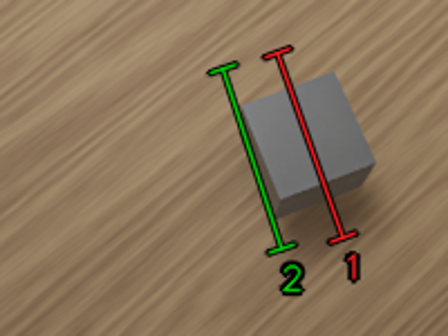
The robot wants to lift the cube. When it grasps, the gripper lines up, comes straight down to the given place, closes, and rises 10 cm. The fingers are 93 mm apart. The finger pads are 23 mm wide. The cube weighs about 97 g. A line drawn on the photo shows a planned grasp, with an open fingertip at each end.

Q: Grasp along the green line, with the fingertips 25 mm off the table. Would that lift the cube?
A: Yes
